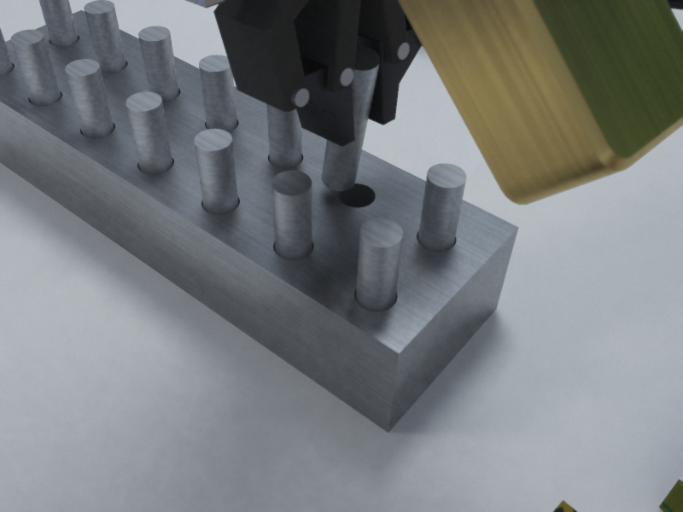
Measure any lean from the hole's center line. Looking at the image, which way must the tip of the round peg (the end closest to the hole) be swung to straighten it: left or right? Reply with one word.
right
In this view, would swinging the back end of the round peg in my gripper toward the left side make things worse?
No
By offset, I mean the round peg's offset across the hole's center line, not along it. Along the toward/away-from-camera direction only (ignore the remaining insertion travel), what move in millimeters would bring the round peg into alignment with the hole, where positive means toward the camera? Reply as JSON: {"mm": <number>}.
{"mm": 3}
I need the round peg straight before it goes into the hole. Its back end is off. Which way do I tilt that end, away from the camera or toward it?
Away from the camera.
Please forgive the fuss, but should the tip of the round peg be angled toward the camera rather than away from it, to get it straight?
Yes
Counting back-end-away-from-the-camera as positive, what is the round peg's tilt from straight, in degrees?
-7 degrees
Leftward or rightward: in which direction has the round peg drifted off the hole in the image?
Leftward
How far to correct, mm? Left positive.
-6 mm
